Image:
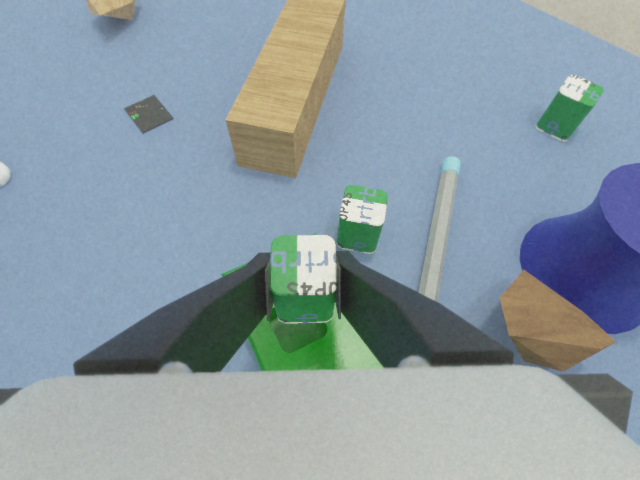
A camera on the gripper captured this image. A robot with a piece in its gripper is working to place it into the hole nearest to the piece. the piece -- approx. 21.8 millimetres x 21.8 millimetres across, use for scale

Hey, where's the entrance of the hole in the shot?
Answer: (297, 322)
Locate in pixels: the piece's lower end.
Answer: (305, 296)
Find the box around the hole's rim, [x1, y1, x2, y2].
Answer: [264, 291, 330, 356]
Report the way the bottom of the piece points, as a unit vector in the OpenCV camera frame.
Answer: [-0.01, 0.49, 0.87]
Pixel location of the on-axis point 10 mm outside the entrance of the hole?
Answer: (296, 315)
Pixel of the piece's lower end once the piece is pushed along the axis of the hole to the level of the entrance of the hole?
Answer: (306, 317)
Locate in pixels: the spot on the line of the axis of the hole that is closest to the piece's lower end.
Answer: (294, 301)
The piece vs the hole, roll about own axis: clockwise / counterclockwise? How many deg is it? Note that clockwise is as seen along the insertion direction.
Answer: Clockwise, 26°
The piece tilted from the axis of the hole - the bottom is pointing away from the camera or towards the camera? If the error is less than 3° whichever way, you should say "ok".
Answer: ok
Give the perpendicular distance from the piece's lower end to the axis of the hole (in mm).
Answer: 4 mm
